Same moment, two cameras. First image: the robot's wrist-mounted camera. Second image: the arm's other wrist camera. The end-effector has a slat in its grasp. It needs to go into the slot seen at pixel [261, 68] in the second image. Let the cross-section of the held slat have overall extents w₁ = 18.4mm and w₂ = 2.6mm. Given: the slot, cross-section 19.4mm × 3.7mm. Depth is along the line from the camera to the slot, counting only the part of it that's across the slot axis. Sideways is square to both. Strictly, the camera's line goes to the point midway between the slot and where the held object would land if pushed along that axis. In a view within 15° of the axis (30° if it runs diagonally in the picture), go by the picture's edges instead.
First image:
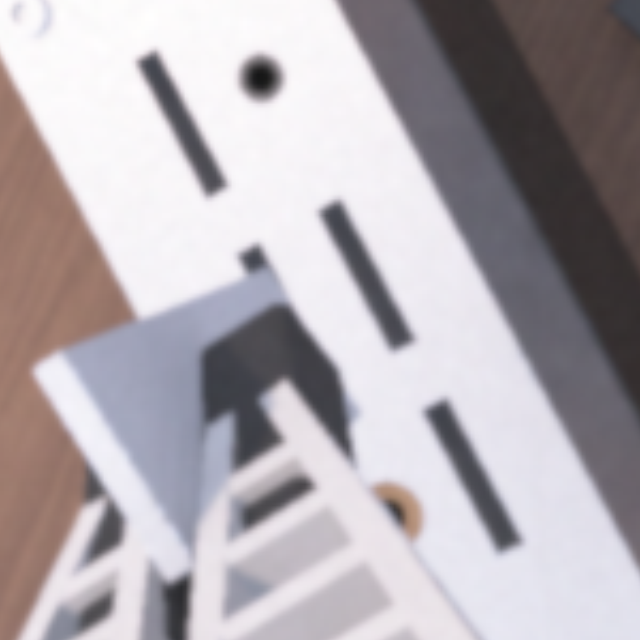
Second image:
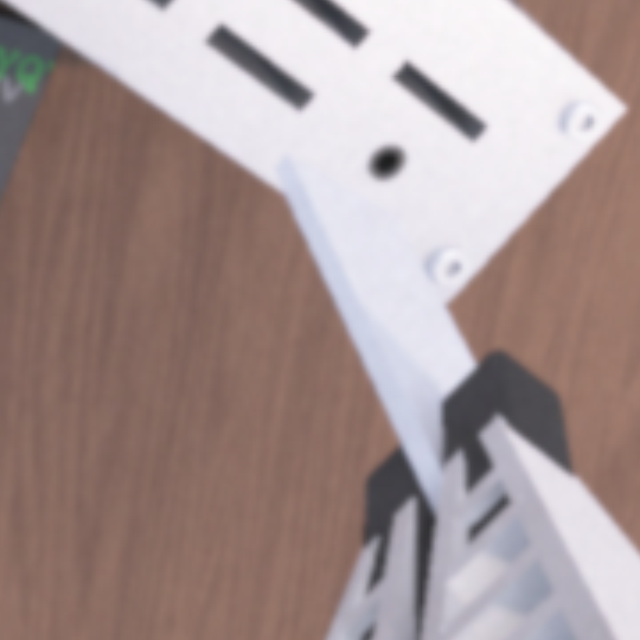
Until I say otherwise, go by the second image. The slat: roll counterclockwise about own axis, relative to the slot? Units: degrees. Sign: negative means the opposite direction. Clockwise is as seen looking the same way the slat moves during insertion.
+5

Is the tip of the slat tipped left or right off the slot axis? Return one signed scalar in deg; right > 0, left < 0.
+7

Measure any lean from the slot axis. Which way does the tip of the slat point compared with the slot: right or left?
Right

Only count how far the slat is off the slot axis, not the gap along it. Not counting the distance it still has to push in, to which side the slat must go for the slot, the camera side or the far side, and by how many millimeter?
To the far side, 4 mm.

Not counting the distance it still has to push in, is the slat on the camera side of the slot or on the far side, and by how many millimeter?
On the camera side, 4 mm.

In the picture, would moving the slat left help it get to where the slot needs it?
No

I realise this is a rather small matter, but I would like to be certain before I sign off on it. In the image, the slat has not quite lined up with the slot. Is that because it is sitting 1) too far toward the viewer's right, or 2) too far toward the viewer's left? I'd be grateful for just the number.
2

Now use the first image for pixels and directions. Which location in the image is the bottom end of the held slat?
[305, 346]

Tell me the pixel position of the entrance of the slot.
[366, 275]

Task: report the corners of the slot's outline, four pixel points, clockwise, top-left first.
[314, 210], [340, 196], [417, 341], [391, 354]

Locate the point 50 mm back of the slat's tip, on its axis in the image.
[201, 412]

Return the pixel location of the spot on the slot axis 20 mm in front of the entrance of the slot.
[319, 298]

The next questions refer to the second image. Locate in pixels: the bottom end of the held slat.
[335, 191]

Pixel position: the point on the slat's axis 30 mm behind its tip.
[415, 349]

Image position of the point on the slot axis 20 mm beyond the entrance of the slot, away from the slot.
[316, 139]

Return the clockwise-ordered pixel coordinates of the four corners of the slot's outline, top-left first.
[220, 21], [317, 94], [300, 113], [202, 41]

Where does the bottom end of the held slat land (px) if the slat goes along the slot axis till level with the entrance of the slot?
[235, 60]

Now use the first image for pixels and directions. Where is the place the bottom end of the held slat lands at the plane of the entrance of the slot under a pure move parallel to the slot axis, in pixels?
[390, 300]
